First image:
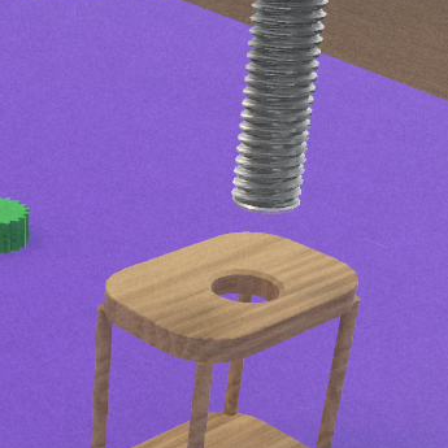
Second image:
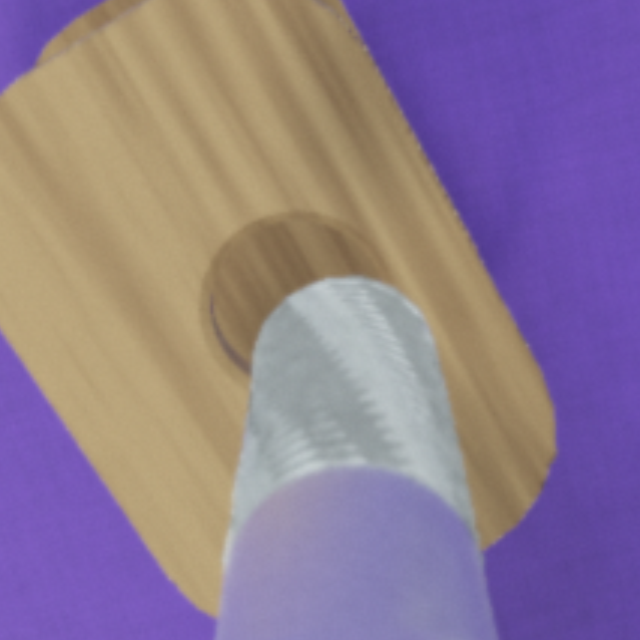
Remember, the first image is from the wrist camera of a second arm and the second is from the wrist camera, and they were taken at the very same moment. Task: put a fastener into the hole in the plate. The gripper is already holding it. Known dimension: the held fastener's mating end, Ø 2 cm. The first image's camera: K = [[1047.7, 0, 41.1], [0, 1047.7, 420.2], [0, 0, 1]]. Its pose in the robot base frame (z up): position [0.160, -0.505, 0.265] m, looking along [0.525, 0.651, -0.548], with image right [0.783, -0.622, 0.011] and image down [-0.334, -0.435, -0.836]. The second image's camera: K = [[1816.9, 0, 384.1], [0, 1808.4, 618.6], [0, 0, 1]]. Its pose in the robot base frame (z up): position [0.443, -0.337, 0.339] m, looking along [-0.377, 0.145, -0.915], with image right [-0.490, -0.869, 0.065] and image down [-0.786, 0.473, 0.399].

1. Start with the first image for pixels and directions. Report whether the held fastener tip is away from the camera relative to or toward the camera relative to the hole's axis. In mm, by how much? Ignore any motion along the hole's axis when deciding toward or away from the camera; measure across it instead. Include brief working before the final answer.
The first image: tip at (265, 203), hole at (245, 285)
The second image: tip at (346, 365), hole at (298, 309)
Let g be the gap along the axis, d the offset away from the first image's camera, and s the offset to the right in the first image
s ≈ 2.5 mm
In the first image it looks 24.2 mm out along the axis: 0.9 g + 0.43 d = 24.2
In the second image it looks 4.6 mm across the axis (right is positive): -0.9 d + 0.43 s = 4.6
Solving: g = 28.8 mm, d = -3.9 mm
=> 3.9 mm toward
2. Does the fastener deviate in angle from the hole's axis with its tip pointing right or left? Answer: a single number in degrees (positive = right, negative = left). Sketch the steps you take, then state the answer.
Tip at (265, 203)
50 mm back along its center line: (287, 22)
If it were straight, that would be at (289, 24)
The difference has a component of 2.0 px left
At about 3.83 px/mm, that's 2.0 / 3.83 = 0.5 mm
Its back end leans asin(0.5 / 50) = 1° that way, so its tip points right
=> 1
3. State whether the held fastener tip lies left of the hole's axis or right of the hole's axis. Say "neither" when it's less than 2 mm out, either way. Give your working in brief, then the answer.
Tip at (265, 203), hole at (245, 285)
Gap along the axis ≈ 28.6 mm
Pushed straight in, it lands at (253, 291)
Its miss has a component of 8.4 px right
Scale that way ≈ 3.3 px/mm
Offset = 8.4 / 3.3 = 2.5 mm
=> Right
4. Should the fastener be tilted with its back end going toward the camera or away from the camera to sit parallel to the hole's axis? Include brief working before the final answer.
Tip at (265, 203)
50 mm back along its center line: (287, 22)
If it were straight, that would be at (289, 24)
The difference has a component of 1.5 px away from the camera
At about 0.84 px/mm, that's 1.5 / 0.84 = 1.8 mm
Its back end leans asin(1.8 / 50) = 2° that way, so its tip points toward the camera
=> Toward
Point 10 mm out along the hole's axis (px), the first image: (249, 255)
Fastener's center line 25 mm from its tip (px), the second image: (348, 436)
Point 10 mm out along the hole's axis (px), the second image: (300, 330)
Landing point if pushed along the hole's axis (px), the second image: (335, 301)
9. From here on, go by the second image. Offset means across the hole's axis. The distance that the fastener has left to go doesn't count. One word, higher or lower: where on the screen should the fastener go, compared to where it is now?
lower
